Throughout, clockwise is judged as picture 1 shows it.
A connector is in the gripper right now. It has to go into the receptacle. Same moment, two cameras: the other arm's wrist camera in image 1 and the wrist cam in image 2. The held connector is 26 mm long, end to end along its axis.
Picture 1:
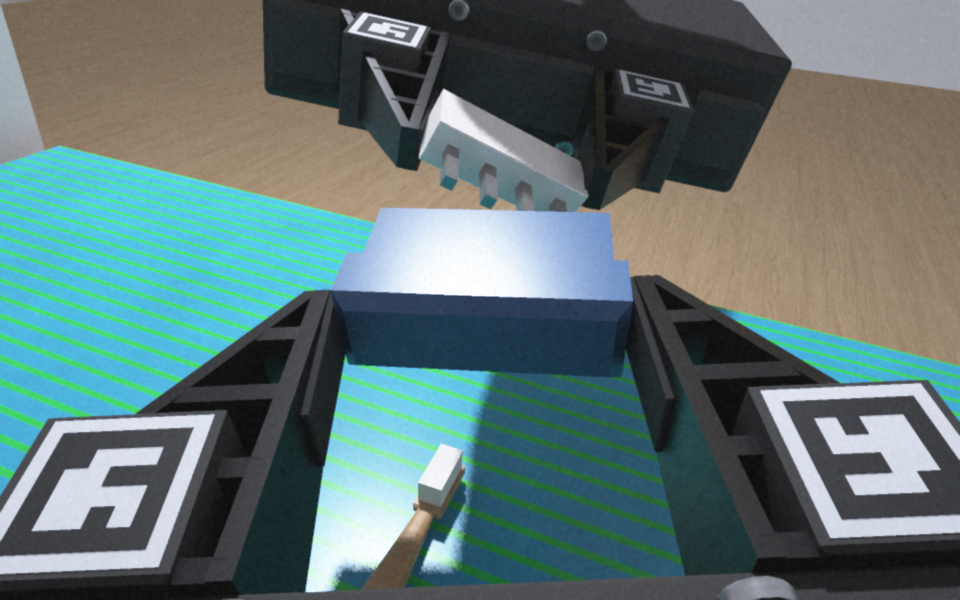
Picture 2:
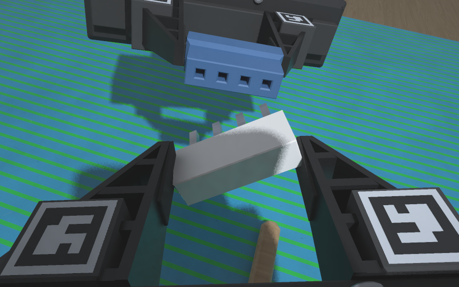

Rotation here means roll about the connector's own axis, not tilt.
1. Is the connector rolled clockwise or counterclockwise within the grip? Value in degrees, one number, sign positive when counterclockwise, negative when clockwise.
-19
